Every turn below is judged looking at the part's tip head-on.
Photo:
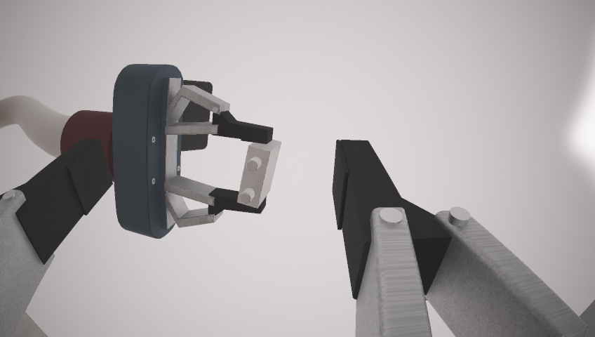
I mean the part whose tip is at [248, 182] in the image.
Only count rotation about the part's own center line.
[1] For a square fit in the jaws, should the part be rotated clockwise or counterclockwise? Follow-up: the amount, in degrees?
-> 7° counterclockwise
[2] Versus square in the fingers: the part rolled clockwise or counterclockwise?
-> Clockwise
